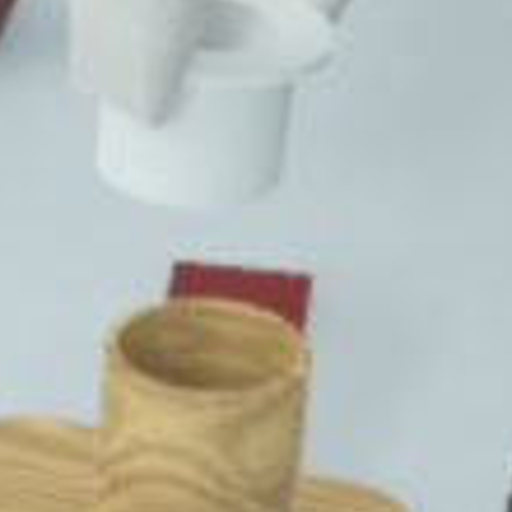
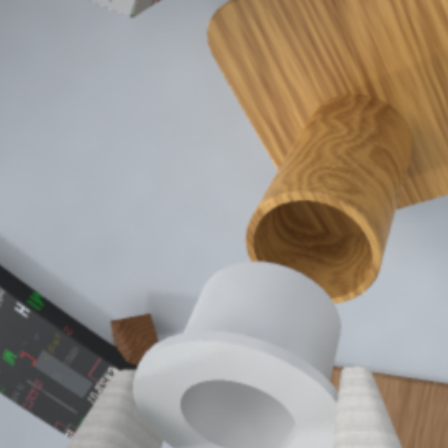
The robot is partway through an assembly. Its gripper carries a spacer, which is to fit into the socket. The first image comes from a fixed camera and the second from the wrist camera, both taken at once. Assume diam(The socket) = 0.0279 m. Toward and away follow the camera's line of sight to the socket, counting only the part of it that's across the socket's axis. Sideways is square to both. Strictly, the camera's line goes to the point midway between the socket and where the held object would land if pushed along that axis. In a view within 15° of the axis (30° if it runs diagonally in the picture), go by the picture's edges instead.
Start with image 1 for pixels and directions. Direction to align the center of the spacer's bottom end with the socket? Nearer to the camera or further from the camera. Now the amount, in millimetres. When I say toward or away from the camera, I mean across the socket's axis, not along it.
3.0 mm nearer
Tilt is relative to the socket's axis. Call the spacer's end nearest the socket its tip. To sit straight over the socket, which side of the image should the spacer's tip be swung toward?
Right
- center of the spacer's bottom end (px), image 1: (188, 167)
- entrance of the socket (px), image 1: (207, 346)
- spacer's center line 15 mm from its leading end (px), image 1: (199, 74)
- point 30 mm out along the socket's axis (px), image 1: (223, 168)
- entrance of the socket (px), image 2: (311, 252)
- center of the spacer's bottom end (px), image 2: (269, 318)
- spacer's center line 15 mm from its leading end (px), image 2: (249, 380)
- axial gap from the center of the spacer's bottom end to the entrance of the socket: 28.3 mm
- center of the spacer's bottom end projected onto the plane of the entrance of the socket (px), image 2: (305, 230)
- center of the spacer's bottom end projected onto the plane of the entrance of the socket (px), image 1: (174, 334)
